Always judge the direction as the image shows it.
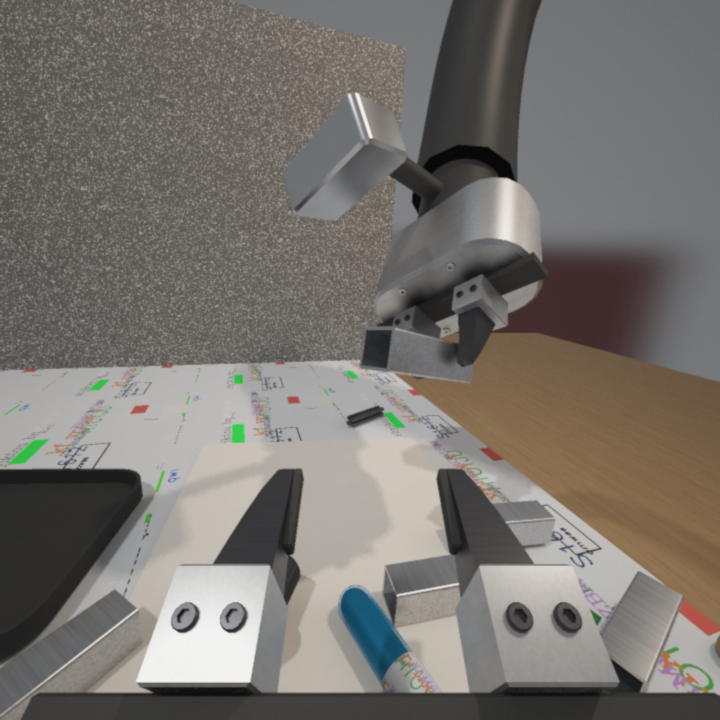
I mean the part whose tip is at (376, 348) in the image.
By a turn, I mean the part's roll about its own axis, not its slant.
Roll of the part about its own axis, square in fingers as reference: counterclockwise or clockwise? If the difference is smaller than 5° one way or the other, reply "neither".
clockwise
